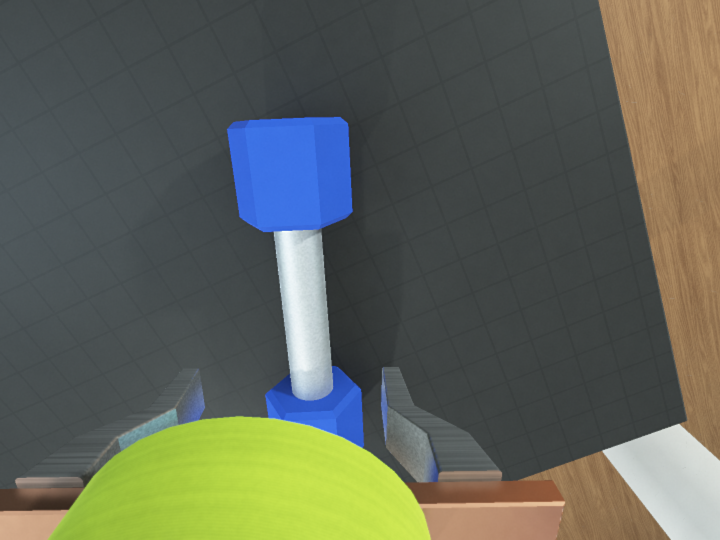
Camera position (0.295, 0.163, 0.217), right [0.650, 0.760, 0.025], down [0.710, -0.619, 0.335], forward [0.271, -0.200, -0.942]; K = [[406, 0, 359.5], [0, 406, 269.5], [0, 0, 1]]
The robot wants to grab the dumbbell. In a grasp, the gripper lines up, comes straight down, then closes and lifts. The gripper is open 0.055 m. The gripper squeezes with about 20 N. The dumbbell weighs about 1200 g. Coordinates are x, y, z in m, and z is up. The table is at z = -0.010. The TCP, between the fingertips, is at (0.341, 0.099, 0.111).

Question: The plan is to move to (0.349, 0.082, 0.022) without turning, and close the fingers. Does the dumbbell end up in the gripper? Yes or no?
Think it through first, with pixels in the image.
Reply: Open fingertips: (246, 313) and (351, 313)
Their height above the table: 0.032 m
Way in: clear.
The fingers overlap it by 0.004 m from their tips.
They meet a corner or a slope.
That's too steep for friction to hold.
Answer: No
